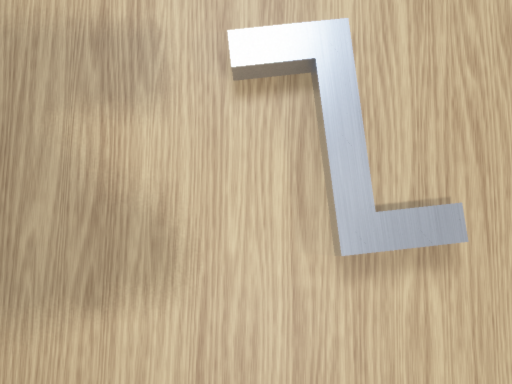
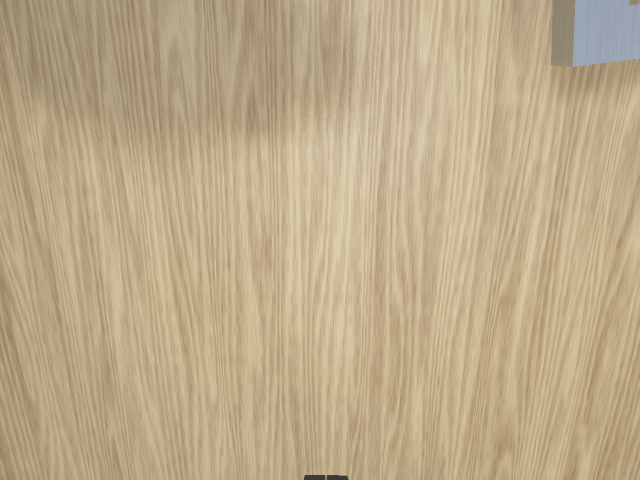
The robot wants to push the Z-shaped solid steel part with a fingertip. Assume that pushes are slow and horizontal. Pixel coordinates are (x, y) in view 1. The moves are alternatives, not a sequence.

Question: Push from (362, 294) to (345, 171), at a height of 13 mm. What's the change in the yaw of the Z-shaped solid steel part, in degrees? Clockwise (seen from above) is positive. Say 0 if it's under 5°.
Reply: 0

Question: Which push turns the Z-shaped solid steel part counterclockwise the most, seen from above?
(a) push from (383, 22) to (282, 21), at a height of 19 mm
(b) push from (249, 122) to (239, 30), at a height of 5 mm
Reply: (a)

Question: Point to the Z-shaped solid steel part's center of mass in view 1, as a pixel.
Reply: (341, 138)
